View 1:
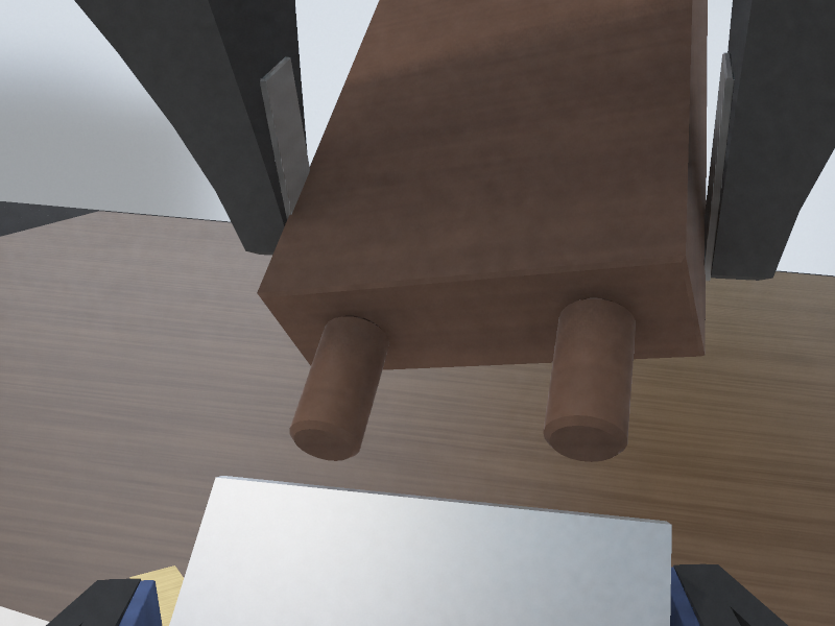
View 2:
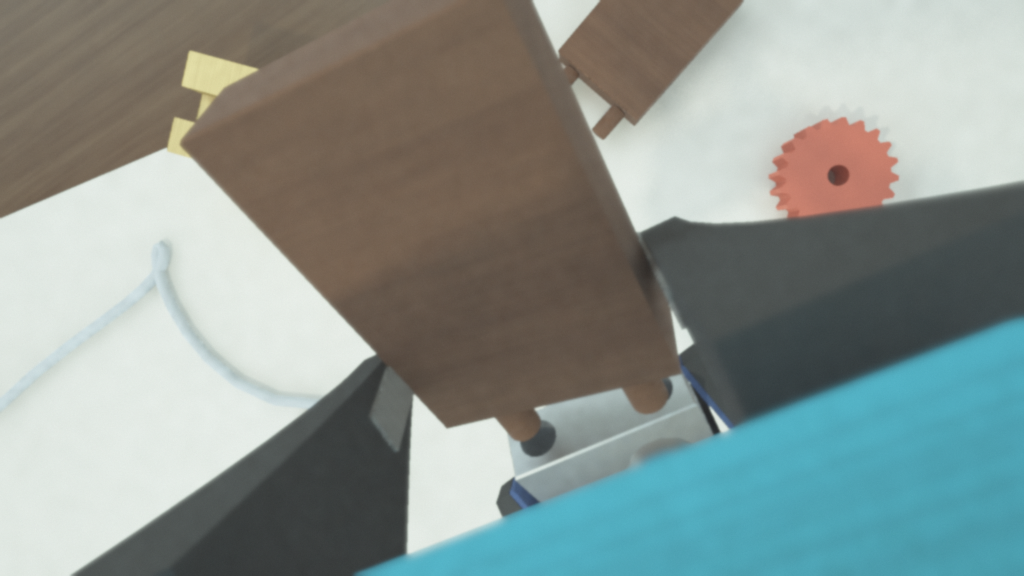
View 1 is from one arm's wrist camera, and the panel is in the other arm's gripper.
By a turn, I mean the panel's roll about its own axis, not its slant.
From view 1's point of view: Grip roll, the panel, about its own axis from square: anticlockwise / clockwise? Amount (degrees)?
Anticlockwise, 12 degrees
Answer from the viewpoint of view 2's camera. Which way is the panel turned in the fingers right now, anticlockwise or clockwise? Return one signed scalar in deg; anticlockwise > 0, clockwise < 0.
-12
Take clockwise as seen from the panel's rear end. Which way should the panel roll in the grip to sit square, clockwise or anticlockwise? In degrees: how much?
Anticlockwise, 12 degrees
